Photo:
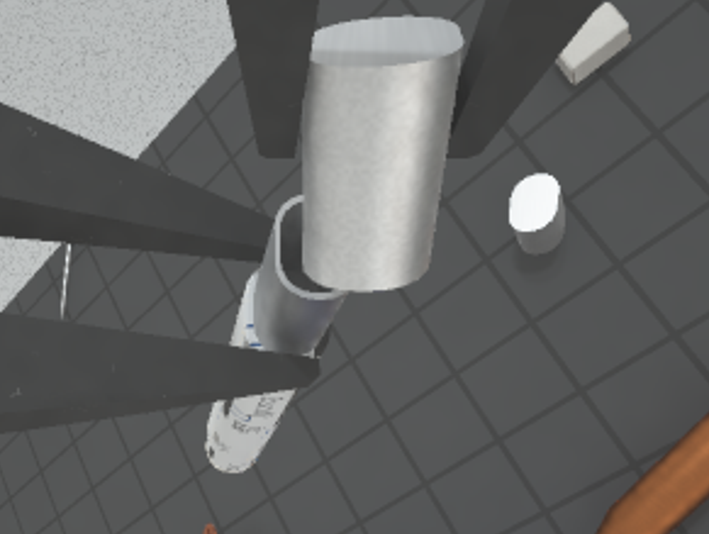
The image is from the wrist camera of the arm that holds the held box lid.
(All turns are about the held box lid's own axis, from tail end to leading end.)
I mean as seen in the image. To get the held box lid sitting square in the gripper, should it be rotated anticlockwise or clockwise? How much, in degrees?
9 deg anticlockwise
